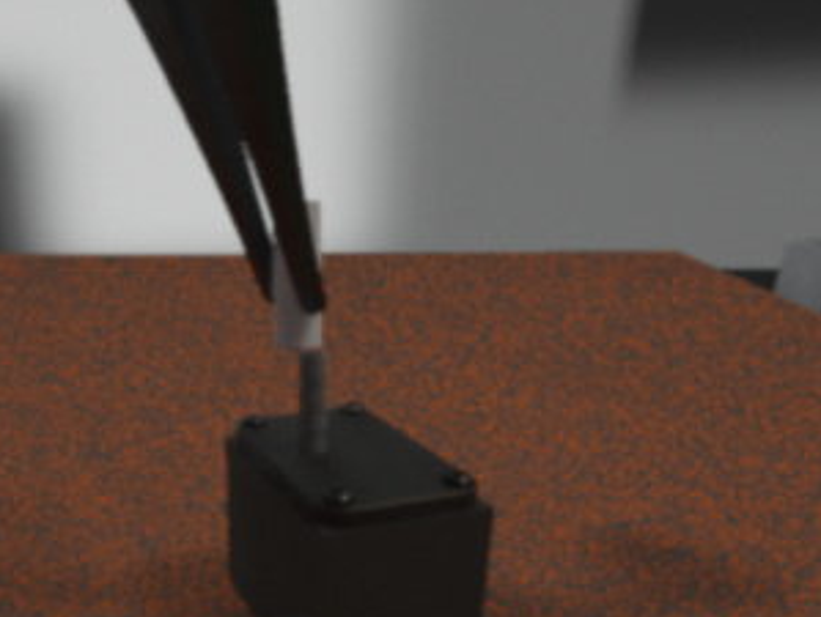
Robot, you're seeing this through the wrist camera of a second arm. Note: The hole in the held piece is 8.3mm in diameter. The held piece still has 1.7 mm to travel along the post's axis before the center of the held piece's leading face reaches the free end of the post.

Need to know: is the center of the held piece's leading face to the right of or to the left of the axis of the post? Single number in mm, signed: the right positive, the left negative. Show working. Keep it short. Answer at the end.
Lower end at (298, 346), post at (313, 353)
Gap along the axis ≈ 1.7 mm
Pushed straight on, it lands at (298, 353)
Its miss has a component of 15.2 px to the left
Scale that way ≈ 3.97 px/mm
Offset = 15.2 / 3.97 = 3.8 mm
=> -3.8
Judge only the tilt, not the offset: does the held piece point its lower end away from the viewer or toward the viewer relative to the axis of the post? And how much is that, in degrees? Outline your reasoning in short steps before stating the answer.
If it were straight, the held piece would be seen about 76° from end-on
It's seen about 83° from end-on
Its top leans 83 - 76 = 7° away from the viewer, so its lower end points toward the viewer
=> 7° toward
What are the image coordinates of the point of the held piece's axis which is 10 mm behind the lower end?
(297, 306)
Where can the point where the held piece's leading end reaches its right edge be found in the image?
(321, 346)
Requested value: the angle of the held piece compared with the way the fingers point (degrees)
24
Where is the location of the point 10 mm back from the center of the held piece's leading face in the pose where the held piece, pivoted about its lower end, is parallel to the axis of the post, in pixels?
(298, 307)
